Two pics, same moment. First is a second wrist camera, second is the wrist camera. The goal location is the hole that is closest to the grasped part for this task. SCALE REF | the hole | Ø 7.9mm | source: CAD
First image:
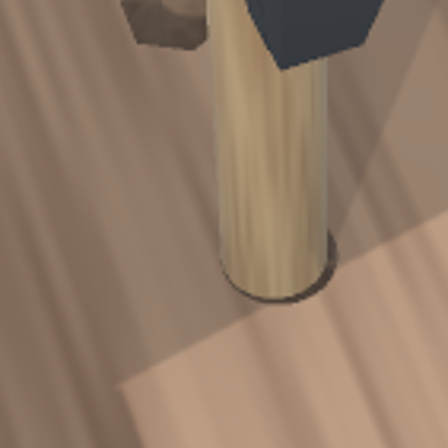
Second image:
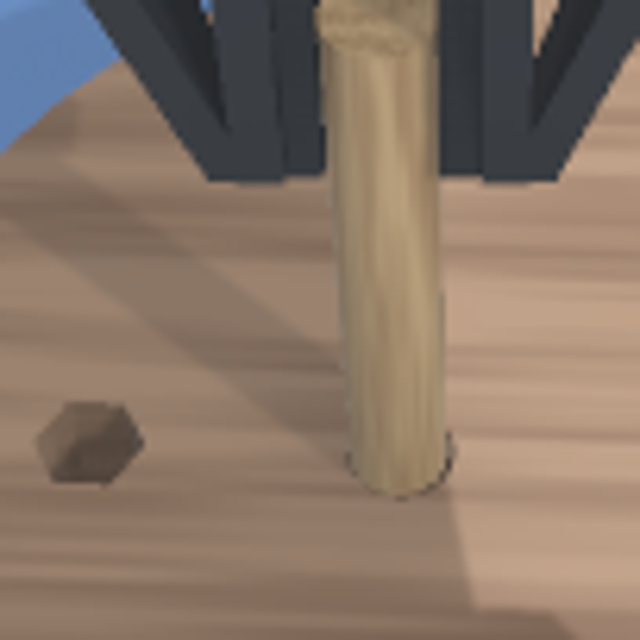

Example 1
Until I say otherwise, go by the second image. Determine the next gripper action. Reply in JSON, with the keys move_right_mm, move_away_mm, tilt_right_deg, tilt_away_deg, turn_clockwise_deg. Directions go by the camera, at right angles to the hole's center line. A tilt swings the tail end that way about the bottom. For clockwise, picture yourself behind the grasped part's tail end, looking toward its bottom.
{"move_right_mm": 0.2, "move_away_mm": 0.3, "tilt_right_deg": 0, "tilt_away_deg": 0, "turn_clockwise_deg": 0}
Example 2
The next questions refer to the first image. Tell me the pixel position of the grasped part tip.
(274, 254)
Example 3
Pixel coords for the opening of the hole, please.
(279, 256)
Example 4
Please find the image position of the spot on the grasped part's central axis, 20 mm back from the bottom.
(268, 72)
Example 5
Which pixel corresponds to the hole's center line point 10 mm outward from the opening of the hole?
(276, 170)
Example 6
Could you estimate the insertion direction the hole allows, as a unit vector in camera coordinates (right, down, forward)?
[0.00, 0.62, 0.78]
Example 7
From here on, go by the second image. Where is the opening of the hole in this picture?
(401, 452)
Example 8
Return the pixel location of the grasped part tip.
(398, 454)
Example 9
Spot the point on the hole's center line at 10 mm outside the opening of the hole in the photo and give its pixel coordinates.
(397, 373)
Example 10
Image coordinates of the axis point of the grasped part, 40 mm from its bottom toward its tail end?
(380, 81)
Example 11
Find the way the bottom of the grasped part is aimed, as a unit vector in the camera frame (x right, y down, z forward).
[0.00, 0.63, 0.78]
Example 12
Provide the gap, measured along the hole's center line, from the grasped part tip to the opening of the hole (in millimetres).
0.2 mm
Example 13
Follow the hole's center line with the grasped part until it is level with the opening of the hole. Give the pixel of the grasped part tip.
(398, 456)
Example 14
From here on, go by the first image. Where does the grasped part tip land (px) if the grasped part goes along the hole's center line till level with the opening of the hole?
(274, 255)
